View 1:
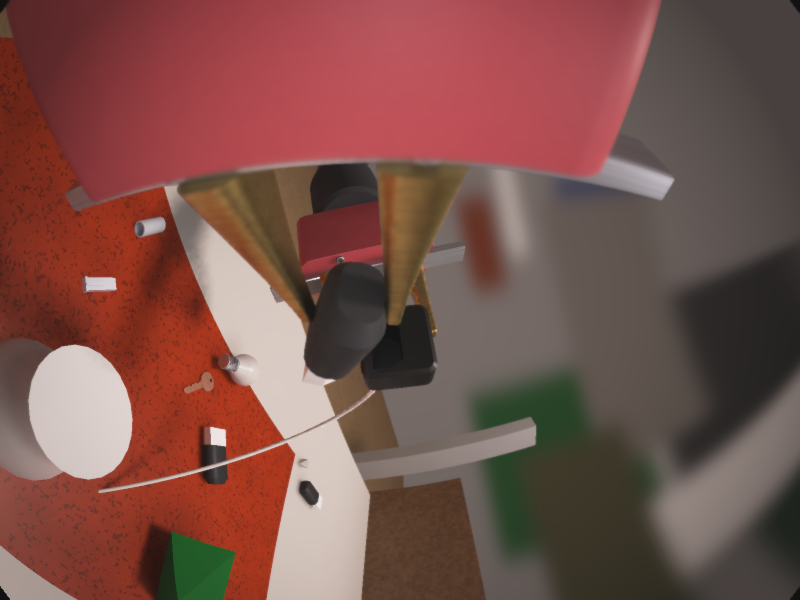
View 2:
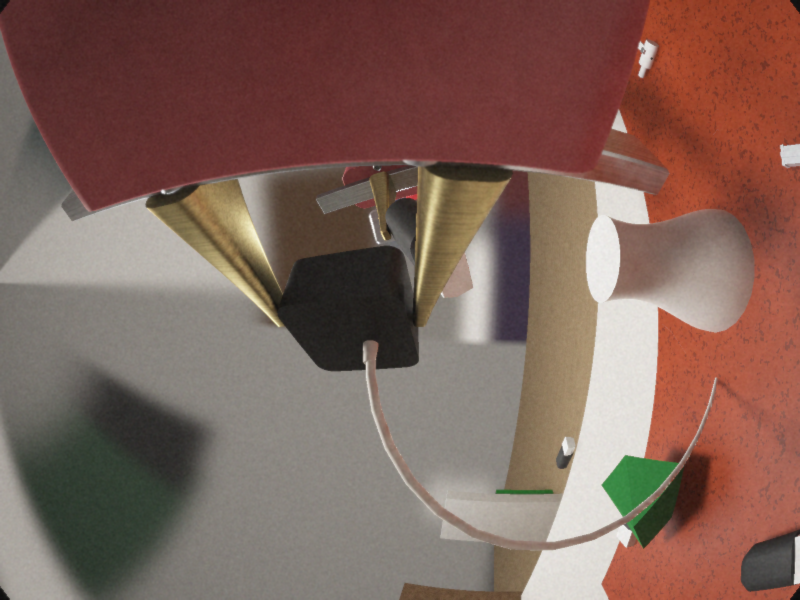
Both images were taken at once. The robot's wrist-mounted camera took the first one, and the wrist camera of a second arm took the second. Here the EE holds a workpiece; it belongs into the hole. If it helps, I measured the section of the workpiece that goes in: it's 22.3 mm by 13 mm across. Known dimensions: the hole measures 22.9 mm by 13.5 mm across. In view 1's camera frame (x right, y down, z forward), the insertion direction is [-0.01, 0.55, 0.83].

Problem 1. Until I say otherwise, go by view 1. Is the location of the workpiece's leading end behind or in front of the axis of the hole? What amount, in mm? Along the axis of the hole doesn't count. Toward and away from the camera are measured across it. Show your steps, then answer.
View 1: tip at [322, 358], hole at [386, 343]
View 2: tip at [454, 276], hole at [375, 293]
Let g be the gap along the axis, d the offset away from view 1's camera, and s the offset to the right in view 1
s ≈ -27.9 mm
In view 1 it looks -4.2 mm out along the axis: 0.43 g + 0.88 d + 0.21 s = -4.2
In view 2 it looks 8.9 mm out along the axis: 0.75 g + 0.65 d - 0.06 s = 8.9
Solving: g = 13.9 mm, d = -4.9 mm
Answer: in front, 4.9 mm

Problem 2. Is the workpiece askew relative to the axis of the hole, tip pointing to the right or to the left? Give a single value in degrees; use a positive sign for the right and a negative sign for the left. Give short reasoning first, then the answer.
Tip at [322, 358]
50 mm back along its center line: [358, 298]
If it were straight, that would be at [282, 283]
The difference has a component of 69.9 px to the right
At about 3.83 px/mm, that's 69.9 / 3.83 = 18.3 mm
Its rear end leans asin(18.3 / 50) = 21° that way, so its tip points to the left
Answer: -21

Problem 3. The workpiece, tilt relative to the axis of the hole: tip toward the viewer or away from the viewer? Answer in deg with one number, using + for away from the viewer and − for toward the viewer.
10

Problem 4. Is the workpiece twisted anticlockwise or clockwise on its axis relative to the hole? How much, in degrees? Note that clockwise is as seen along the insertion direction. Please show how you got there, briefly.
Across its tip, its midline runs from [306, 355] to [337, 361]
Matched to the hole, that would run from [306, 357] to [337, 359]
So it's rolled about 8° clockwise
Answer: clockwise, 8°
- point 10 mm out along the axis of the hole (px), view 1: [385, 333]
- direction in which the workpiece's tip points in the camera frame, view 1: [-0.40, 0.48, 0.78]
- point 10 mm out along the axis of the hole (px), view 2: [377, 271]
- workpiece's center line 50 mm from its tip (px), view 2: [404, 220]
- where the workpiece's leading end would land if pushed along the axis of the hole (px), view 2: [458, 304]
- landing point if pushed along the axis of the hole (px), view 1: [328, 370]

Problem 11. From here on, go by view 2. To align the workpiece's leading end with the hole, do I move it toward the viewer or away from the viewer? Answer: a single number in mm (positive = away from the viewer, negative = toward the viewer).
-7.1

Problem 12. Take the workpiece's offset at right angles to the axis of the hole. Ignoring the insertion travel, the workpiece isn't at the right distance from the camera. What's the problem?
It's too far from the camera.
